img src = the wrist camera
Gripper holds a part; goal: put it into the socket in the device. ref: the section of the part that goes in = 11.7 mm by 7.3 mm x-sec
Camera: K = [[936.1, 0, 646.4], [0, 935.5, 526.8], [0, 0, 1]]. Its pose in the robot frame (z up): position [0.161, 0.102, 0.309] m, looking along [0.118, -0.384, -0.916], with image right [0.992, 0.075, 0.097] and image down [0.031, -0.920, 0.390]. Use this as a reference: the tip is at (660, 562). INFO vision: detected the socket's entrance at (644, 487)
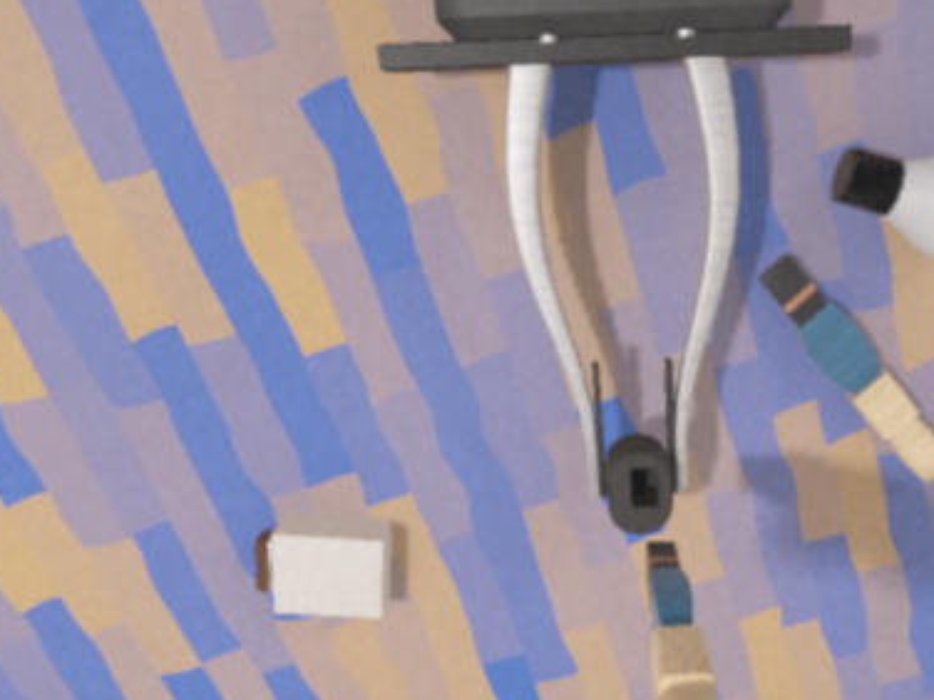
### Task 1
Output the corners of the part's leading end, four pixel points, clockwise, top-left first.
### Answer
(646, 541), (674, 541), (674, 582), (646, 582)

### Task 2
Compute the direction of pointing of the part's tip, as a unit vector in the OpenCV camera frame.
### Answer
[-0.05, -0.34, 0.94]

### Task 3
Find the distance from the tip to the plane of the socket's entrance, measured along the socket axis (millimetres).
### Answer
47.9 mm

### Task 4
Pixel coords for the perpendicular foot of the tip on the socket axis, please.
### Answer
(656, 555)

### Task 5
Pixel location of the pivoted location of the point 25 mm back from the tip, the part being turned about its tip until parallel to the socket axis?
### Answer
(669, 608)

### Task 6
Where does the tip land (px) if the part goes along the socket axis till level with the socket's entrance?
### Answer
(648, 493)

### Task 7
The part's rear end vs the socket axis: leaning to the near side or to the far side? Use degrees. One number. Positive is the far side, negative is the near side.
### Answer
-3

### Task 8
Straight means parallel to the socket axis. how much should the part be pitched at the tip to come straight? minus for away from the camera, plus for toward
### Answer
+3°

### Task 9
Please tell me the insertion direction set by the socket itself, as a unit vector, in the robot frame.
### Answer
[0.03, 0.00, -1.00]

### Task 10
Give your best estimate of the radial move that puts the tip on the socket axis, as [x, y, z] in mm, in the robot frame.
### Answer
[-1.2, 1.9, 0.0]

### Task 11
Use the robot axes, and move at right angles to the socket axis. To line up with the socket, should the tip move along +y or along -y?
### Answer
+y

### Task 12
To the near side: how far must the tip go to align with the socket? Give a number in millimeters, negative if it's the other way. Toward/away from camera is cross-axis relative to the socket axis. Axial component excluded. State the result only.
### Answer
+2.1

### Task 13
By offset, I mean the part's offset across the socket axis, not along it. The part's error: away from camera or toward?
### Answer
Away from the camera.

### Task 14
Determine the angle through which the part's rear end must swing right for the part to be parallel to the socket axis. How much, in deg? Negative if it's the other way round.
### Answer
0

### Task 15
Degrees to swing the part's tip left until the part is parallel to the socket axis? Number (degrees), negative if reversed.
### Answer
0

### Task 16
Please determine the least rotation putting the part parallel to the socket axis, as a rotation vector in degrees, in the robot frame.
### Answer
[3, 1, 0]

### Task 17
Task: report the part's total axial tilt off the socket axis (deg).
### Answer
3°
